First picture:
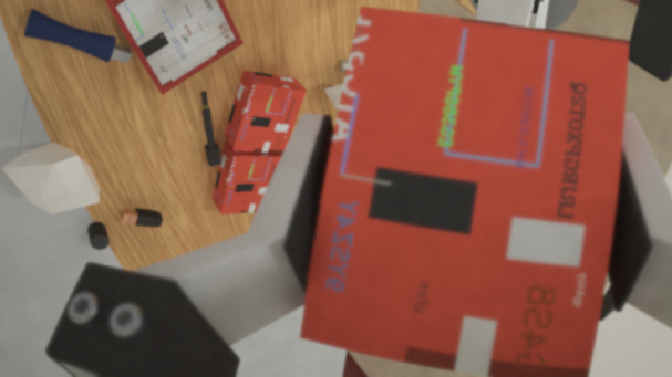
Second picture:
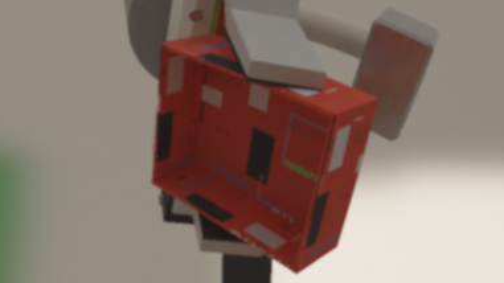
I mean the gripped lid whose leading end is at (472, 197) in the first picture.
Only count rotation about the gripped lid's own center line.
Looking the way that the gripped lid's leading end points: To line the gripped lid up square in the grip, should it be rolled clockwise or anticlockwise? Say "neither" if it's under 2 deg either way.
Anticlockwise
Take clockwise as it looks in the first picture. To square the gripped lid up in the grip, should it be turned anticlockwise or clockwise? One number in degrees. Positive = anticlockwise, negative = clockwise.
8.6
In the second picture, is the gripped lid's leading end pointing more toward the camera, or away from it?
Toward
